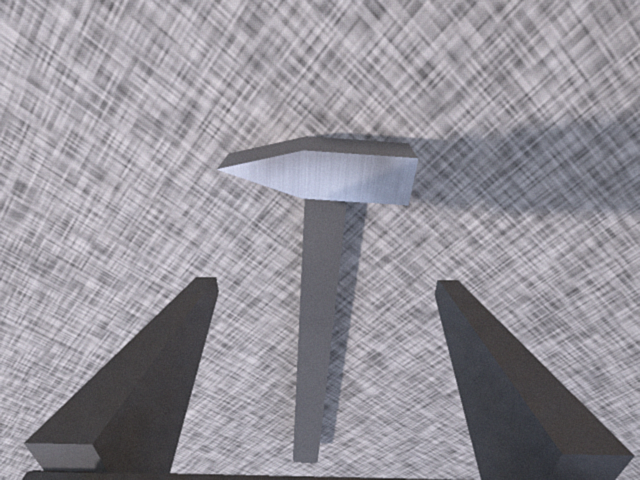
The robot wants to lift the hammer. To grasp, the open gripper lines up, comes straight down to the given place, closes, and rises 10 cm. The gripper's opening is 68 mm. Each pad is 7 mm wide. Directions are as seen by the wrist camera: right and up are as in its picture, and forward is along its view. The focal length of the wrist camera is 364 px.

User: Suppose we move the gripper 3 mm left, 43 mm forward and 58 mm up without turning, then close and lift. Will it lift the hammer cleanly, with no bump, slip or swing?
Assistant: No

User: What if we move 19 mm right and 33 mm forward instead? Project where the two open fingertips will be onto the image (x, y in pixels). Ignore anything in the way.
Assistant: [287, 274] and [457, 276]

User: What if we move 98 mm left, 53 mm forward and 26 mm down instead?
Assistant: [36, 326] and [183, 328]
